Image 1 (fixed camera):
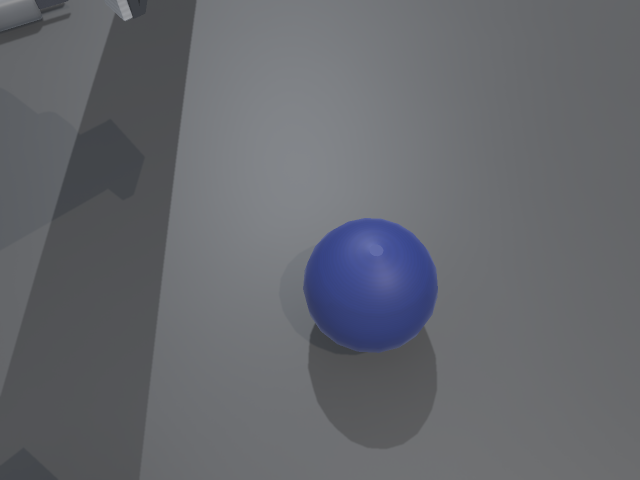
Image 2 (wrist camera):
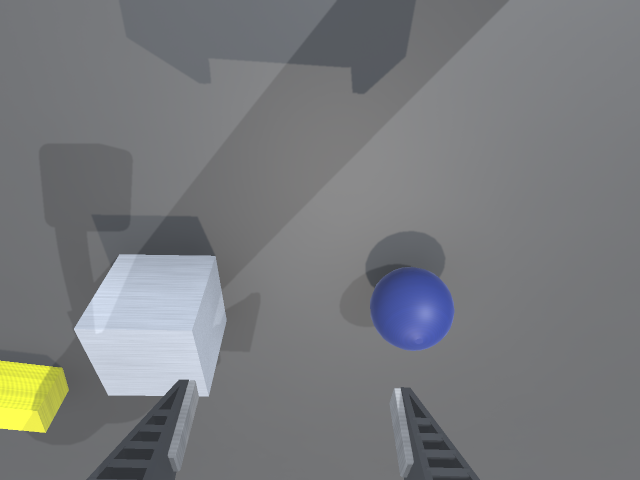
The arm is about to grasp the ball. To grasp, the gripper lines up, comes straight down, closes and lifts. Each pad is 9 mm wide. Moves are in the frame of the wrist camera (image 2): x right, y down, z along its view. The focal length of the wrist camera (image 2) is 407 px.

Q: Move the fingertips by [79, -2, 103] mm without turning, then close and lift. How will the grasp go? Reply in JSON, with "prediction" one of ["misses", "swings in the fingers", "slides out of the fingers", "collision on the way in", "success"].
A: {"prediction": "collision on the way in"}

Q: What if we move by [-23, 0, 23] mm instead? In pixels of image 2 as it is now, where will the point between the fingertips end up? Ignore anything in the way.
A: [235, 368]

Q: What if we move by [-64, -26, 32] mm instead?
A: [136, 292]

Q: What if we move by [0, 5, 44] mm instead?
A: [301, 363]
